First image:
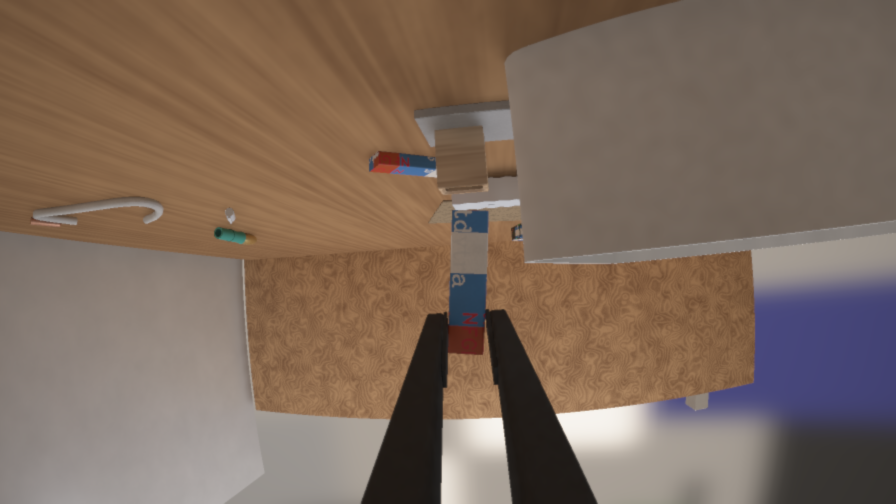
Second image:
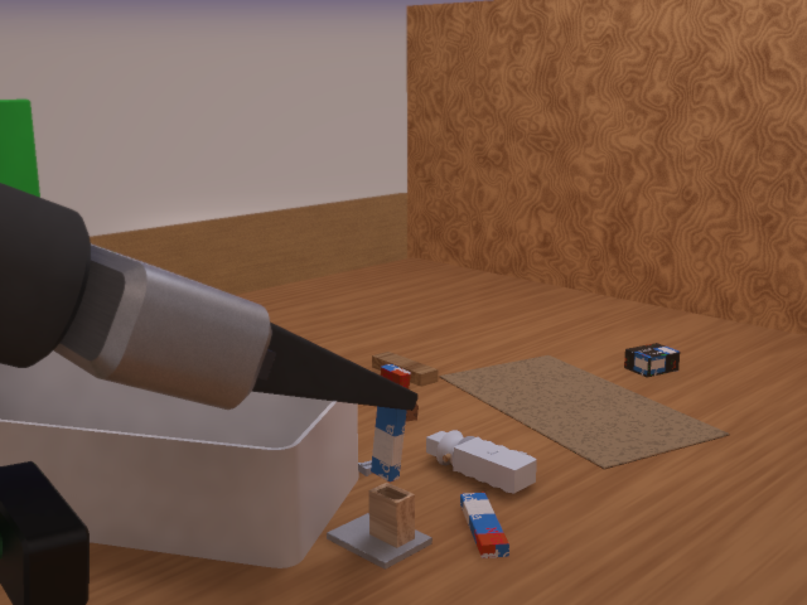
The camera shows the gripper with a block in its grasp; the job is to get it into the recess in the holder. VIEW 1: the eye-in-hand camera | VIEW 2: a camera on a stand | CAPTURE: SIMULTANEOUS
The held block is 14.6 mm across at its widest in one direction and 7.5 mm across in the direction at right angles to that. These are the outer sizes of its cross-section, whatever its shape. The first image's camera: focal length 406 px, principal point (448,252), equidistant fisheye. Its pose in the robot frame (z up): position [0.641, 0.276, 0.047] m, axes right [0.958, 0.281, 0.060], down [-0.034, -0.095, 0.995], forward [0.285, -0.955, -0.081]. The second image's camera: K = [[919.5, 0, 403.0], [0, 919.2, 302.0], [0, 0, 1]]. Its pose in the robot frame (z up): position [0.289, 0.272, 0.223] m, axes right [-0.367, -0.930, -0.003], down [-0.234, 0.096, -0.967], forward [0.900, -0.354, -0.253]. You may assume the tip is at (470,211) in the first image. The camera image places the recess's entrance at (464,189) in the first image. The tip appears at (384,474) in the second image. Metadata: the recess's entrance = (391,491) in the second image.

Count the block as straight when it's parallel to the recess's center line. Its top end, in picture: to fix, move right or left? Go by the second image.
left

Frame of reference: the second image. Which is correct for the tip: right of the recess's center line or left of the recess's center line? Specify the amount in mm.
3.4 mm left

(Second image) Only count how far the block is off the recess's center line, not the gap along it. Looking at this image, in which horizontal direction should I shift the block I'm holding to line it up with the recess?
To the right.

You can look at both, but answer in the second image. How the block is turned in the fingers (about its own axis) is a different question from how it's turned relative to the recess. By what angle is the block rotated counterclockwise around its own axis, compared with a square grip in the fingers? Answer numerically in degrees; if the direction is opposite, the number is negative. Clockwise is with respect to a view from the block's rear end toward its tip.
6
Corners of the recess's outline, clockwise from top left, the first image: (443,189), (482,185), (483,190), (446,193)
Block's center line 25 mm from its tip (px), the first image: (468,272)
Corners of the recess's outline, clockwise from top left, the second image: (374,489), (386,484), (408,494), (396,499)
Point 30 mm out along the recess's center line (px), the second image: (391,437)
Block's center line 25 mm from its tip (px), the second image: (389,430)
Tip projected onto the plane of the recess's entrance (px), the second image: (385,492)
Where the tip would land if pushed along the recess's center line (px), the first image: (469,188)

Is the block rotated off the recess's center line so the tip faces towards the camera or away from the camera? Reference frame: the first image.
Towards

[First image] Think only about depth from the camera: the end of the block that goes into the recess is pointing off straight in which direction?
Toward the camera
